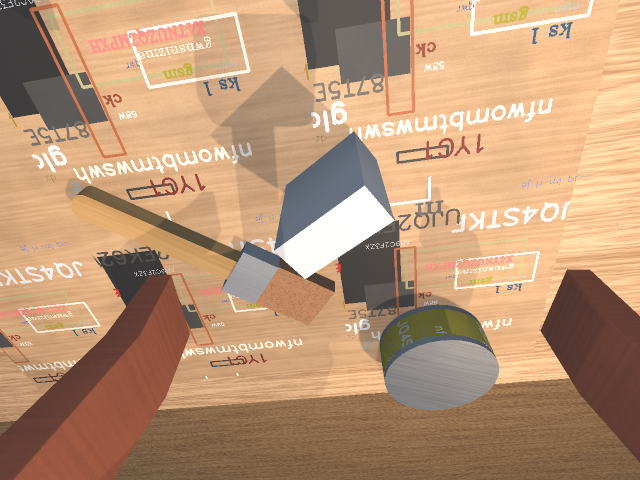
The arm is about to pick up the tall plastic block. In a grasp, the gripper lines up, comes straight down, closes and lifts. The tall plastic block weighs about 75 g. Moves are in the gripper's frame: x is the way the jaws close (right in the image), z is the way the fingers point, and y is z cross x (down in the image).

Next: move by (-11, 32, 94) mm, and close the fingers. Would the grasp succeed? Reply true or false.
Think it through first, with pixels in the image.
Open fingertips: (229, 227) and (424, 224)
Their height above the table: 42 mm
Way in: clear.
The fingers overlap it by 28 mm from their tips.
Width at the pads: 43 mm
Once gripped, the pads press on it about 10° from head-on.
Weight: about 75 g
Center of mass: (331, 199), 14 mm horizontally from the middle of where it's gripped
The pads can hold that.
Answer: true

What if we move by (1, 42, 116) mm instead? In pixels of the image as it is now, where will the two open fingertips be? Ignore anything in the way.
(259, 221) and (435, 218)

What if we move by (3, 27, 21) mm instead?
(223, 320) and (509, 317)

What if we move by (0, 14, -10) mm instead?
(181, 367) and (554, 364)

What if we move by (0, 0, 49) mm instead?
(219, 218) and (489, 214)
